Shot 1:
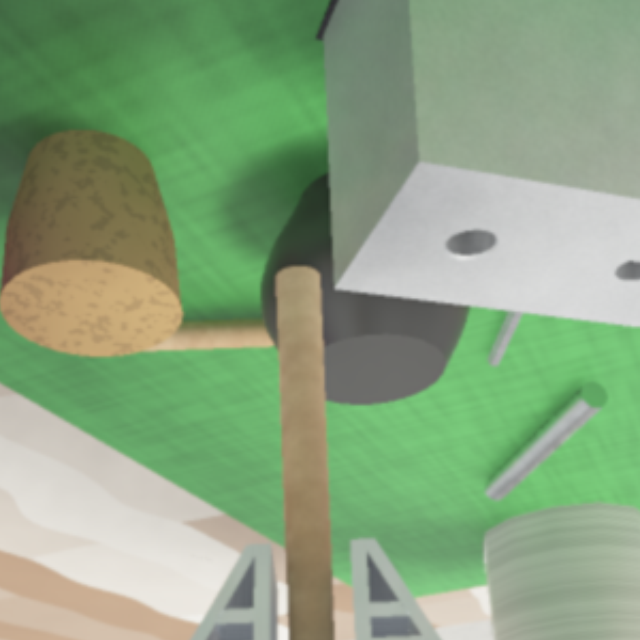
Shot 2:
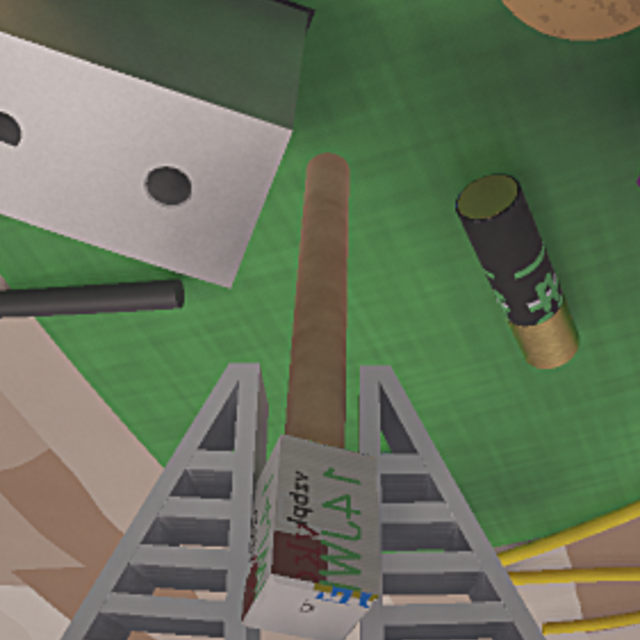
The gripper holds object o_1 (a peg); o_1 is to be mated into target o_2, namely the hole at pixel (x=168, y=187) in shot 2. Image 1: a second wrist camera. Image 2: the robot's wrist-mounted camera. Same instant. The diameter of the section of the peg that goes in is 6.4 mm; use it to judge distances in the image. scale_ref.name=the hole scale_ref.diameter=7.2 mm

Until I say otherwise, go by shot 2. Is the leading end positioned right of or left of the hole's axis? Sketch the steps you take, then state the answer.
Leading end at [328, 171], hole at [168, 187]
Gap along the axis ≈ 1.2 mm
Pushed straight in, it lands at [328, 166]
Its miss has a component of 153.5 px right
Scale that way ≈ 6.59 px/mm
Offset = 153.5 / 6.59 = 23.3 mm
=> right

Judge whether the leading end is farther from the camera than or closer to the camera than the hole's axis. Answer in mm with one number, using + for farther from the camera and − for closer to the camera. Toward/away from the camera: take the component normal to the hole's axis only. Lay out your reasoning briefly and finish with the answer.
Shot 2: leading end at [328, 171], hole at [168, 187]
Shot 1: leading end at [298, 277], hole at [471, 244]
Let g be the gap along the axis, d the offset away from shot 2's camera, and s the offset to the right in shot 2
s ≈ 23.3 mm
In shot 2 it looks -9.4 mm out along the axis: 0.59 g + 0.8 d - 0.11 s = -9.4
In shot 1 it looks 1.5 mm out along the axis: 0.87 g - 0.46 d - 0.17 s = 1.5
Solving: g = 1.3 mm, d = -9.5 mm
=> -9.5
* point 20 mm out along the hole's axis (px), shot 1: [480, 378]
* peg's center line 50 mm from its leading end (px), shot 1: [310, 616]
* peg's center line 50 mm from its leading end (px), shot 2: [315, 429]
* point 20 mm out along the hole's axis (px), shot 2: [143, 269]
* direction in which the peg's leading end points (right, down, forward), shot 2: [-0.04, -0.49, 0.87]
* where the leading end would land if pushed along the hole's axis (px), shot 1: [297, 269]
